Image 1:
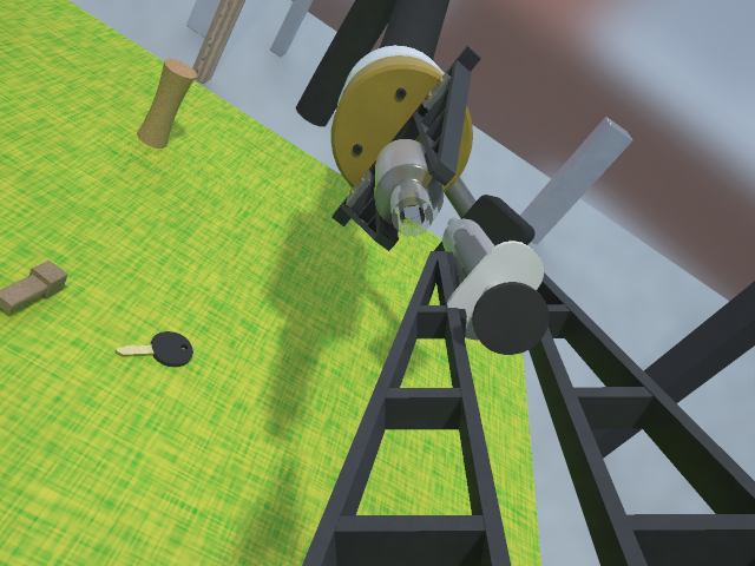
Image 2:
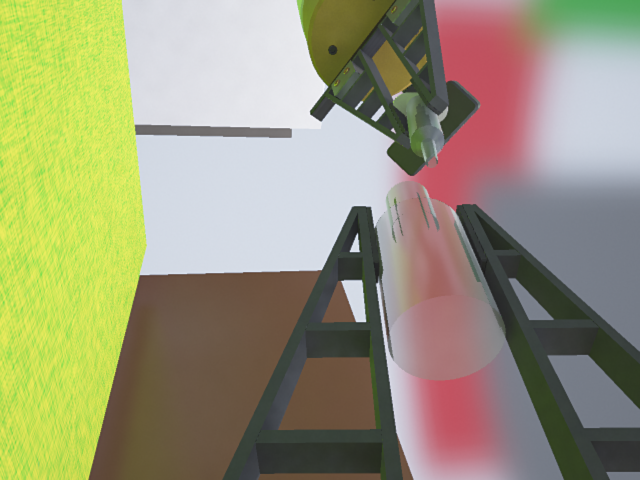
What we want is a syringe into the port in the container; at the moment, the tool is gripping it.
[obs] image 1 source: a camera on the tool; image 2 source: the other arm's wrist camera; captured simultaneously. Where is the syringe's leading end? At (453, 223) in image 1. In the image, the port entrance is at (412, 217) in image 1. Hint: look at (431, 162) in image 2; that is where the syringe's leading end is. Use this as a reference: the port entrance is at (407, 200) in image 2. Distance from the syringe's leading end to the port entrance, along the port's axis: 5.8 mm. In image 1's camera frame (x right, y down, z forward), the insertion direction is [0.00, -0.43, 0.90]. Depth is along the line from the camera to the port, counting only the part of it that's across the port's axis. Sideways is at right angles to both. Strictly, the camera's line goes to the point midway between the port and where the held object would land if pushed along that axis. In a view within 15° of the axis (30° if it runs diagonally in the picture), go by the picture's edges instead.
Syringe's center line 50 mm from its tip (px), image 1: (482, 272)
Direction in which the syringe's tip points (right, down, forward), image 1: [-0.01, -0.31, 0.95]
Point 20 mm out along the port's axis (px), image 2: (399, 171)
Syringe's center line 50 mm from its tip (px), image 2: (421, 117)
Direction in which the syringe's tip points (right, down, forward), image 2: [-0.11, 0.48, -0.87]
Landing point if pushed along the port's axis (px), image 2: (435, 170)
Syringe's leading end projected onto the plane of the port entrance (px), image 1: (451, 217)

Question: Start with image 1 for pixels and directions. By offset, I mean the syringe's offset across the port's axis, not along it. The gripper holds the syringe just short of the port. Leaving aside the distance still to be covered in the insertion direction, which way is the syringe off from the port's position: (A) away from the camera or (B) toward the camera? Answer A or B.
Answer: A

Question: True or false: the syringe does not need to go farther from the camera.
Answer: True

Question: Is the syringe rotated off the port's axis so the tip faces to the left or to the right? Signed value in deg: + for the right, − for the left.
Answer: -2.4

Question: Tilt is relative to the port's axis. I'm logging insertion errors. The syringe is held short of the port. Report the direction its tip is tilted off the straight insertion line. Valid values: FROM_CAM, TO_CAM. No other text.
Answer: FROM_CAM

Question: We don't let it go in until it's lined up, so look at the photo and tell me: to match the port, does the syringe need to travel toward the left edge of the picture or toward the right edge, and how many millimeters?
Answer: Toward the left edge, 11.8 mm

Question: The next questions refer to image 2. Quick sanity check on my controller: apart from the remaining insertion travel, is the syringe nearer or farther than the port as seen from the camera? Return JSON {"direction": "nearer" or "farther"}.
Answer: {"direction": "nearer"}

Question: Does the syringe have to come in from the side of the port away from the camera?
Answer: No

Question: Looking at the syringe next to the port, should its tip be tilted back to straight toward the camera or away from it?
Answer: Its tip should be tilted back away from the camera.
